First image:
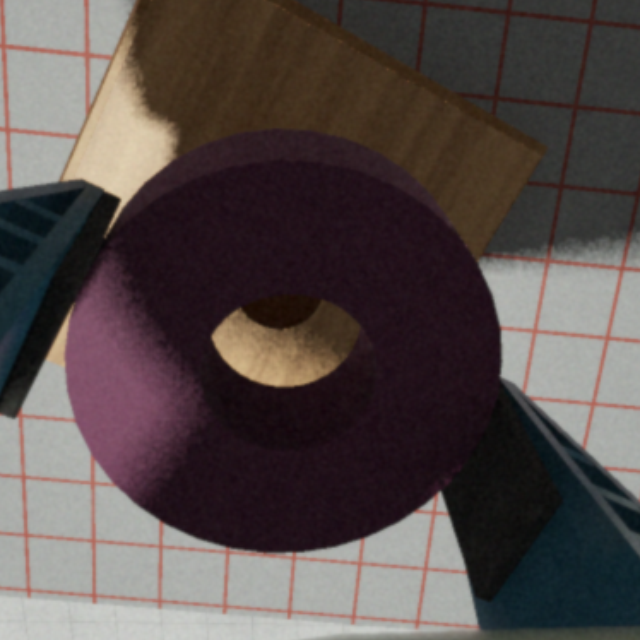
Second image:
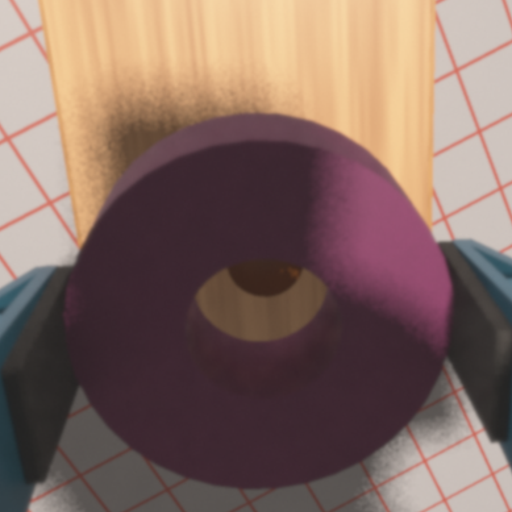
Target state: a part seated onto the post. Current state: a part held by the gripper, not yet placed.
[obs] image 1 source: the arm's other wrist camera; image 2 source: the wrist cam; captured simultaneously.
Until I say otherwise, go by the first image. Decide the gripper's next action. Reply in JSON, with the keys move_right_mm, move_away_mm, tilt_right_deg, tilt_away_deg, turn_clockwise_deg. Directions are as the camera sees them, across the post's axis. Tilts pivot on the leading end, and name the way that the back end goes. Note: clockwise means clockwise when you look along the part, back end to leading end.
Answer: {"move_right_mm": -0.7, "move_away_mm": -0.6, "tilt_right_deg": 0, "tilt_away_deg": 1, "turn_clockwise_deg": 0}

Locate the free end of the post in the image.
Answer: [279, 289]

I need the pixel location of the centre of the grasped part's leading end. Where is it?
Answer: [285, 318]

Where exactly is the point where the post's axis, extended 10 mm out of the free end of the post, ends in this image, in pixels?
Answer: [281, 315]

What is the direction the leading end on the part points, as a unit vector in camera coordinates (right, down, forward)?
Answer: [-0.11, -0.40, 0.91]

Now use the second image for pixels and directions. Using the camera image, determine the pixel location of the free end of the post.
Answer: [265, 261]

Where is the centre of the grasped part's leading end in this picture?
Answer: [260, 280]

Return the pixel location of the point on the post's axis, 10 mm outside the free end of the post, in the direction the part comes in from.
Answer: [266, 282]

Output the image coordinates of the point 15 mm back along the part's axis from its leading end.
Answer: [263, 319]

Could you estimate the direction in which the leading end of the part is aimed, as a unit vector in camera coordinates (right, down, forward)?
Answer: [-0.11, -0.40, 0.91]

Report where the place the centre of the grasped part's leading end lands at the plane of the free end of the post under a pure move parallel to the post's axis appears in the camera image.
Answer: [260, 260]

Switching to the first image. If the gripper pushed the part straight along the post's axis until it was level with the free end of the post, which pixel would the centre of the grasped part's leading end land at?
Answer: [284, 292]
